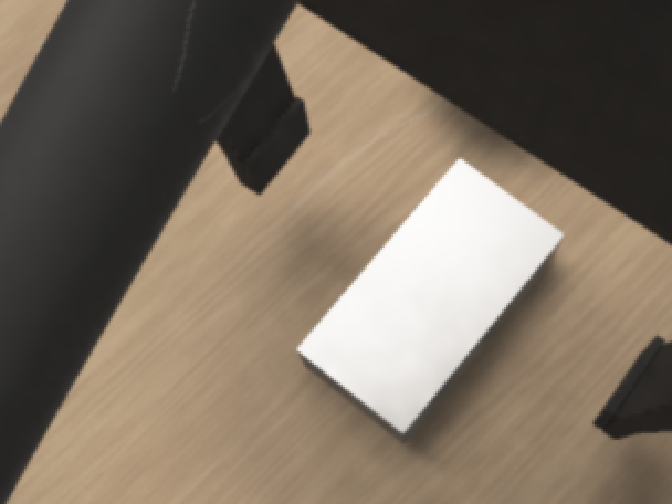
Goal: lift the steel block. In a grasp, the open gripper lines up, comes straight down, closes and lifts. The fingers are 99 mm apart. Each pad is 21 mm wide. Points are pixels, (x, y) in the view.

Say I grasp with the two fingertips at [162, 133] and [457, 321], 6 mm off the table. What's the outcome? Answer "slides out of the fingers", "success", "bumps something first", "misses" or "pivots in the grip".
bumps something first
